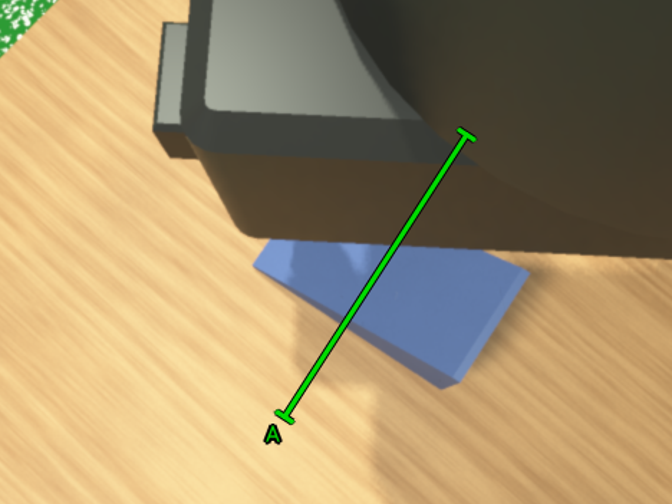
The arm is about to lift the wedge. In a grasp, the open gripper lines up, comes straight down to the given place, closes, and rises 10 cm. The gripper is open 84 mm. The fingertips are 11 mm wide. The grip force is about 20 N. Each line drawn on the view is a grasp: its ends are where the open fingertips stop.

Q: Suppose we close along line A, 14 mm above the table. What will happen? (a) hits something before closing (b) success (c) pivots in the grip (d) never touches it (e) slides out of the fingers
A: b
